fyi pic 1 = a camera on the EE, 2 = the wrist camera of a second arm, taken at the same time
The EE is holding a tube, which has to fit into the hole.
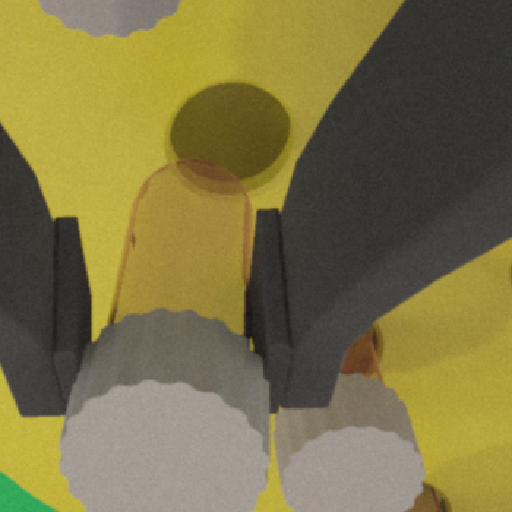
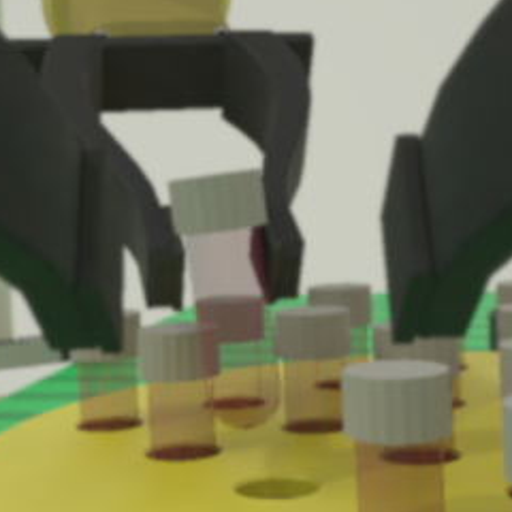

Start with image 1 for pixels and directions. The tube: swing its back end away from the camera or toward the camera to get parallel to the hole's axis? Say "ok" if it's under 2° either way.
ok
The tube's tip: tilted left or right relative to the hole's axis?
Right
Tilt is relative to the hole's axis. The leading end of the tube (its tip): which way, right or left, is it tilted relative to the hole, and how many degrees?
Right, 5°
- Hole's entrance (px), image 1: (231, 142)
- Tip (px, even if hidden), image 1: (195, 191)
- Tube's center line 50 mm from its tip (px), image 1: (167, 428)
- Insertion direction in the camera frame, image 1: [0.01, -0.53, 0.85]
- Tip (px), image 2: (249, 427)
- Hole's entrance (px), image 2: (277, 486)
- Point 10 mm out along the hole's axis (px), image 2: (275, 441)
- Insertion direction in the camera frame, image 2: [0.05, 1.00, 0.02]
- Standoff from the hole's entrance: 14 mm
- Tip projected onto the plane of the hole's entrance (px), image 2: (251, 489)
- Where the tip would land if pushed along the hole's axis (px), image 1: (191, 148)
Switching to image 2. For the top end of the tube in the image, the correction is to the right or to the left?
right
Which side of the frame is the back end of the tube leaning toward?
Left
